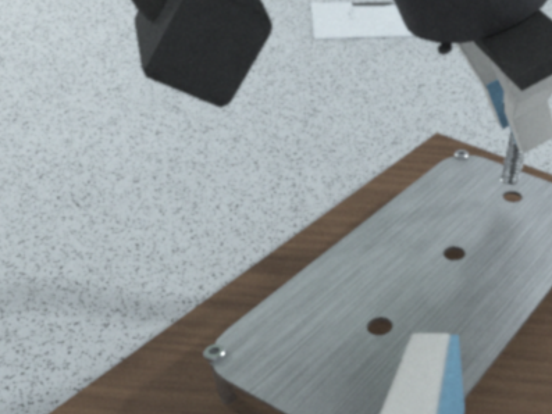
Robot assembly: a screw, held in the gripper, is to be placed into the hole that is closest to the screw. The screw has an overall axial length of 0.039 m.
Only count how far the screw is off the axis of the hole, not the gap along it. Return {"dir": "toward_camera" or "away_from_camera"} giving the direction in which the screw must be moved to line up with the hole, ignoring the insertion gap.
{"dir": "away_from_camera"}
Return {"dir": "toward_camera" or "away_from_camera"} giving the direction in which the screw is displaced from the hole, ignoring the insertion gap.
{"dir": "toward_camera"}
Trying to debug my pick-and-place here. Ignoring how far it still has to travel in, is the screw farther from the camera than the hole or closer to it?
Closer
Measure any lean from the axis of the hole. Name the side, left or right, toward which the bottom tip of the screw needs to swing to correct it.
right
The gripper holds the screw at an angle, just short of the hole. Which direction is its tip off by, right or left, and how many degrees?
Left, 6 degrees
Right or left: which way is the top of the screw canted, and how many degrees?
Right, 6 degrees
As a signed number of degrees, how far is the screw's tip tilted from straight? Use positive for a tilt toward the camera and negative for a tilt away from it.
-10°
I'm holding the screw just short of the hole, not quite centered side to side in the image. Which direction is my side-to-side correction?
Rightward.
